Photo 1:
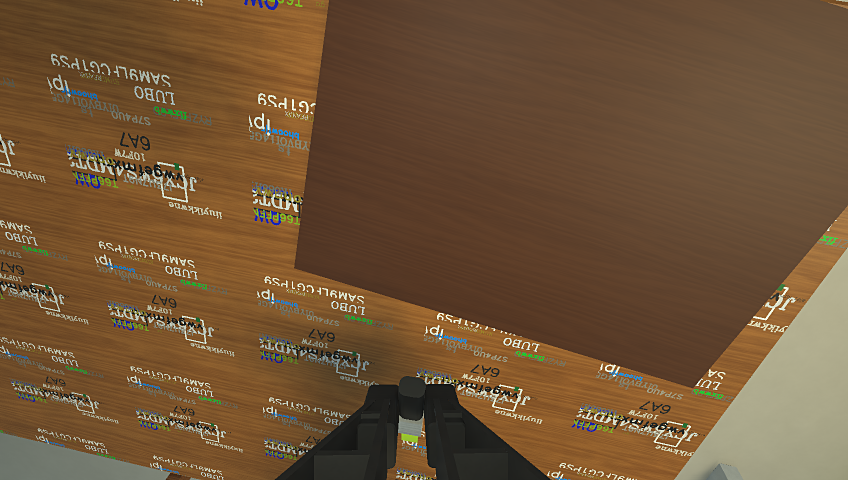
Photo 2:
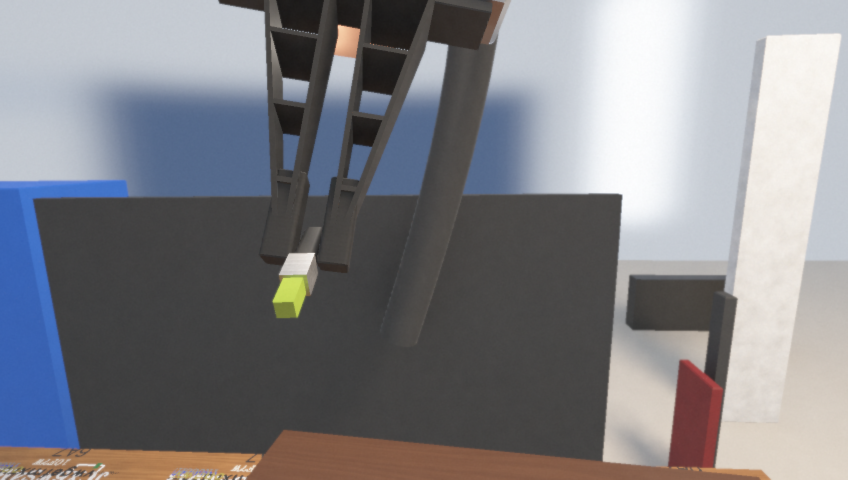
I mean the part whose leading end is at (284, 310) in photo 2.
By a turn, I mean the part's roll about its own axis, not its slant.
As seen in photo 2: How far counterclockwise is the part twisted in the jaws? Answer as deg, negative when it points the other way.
10
